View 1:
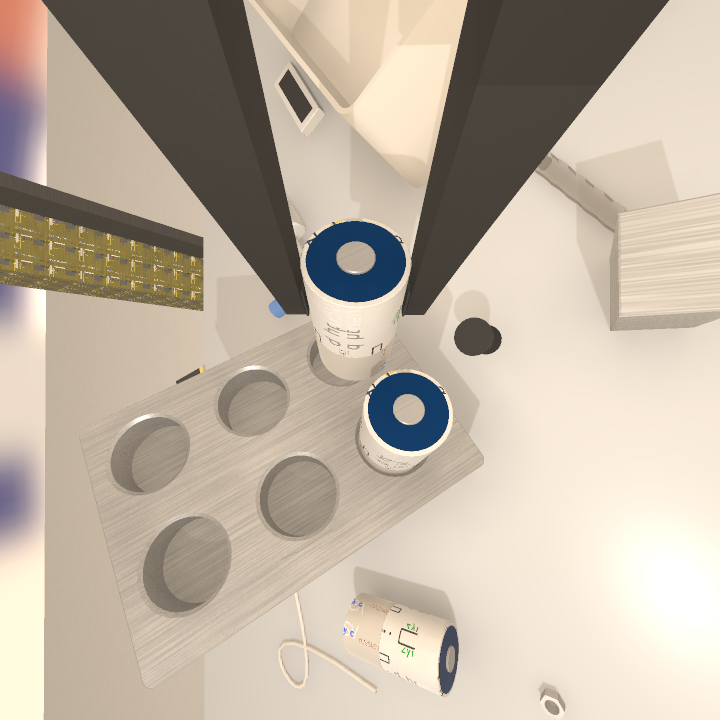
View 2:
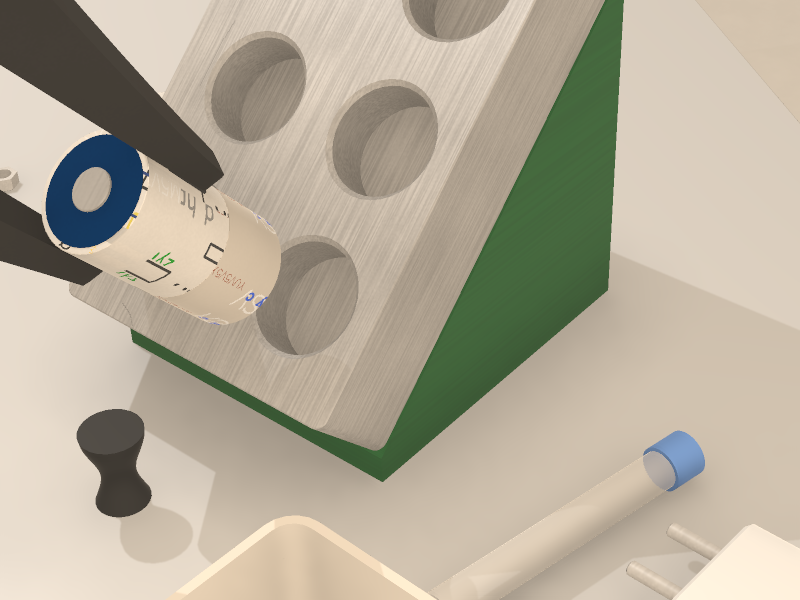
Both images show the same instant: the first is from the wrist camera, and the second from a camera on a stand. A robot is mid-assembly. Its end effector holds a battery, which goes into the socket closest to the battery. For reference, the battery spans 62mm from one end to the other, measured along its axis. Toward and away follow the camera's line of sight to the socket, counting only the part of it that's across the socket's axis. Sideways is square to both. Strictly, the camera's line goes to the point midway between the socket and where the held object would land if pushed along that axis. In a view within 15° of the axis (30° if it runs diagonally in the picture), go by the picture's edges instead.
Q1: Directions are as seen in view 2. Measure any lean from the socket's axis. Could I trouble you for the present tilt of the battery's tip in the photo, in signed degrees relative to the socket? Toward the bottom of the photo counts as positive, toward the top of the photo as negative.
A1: +2°

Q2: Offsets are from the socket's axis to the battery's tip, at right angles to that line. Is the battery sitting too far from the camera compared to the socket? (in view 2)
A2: Yes

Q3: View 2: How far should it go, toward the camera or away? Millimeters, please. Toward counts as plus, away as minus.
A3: +9.9 mm
